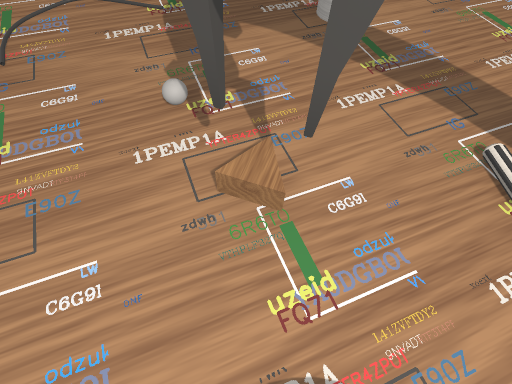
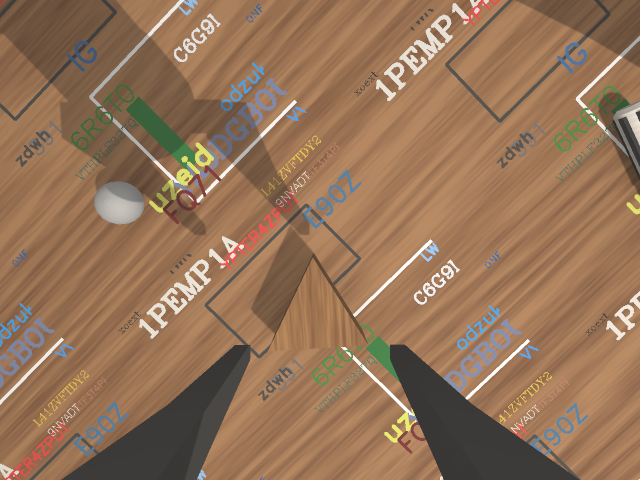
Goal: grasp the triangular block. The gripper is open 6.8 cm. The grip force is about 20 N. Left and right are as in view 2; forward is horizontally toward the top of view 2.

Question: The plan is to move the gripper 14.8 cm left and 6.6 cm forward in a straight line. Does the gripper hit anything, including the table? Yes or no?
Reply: No
